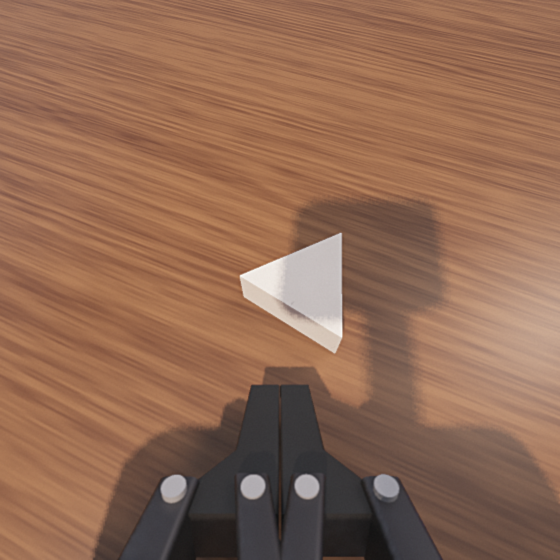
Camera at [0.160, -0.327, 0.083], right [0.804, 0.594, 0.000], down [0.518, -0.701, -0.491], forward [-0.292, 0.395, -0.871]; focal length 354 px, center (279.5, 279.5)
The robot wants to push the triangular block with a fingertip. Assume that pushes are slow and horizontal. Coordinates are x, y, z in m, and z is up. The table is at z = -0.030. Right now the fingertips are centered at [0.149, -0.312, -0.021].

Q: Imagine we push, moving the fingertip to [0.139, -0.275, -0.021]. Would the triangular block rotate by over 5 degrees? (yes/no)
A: yes

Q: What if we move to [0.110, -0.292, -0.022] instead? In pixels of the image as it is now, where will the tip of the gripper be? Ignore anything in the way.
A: [222, 282]

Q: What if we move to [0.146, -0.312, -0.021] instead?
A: [270, 396]

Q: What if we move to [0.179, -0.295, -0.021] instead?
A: [401, 419]
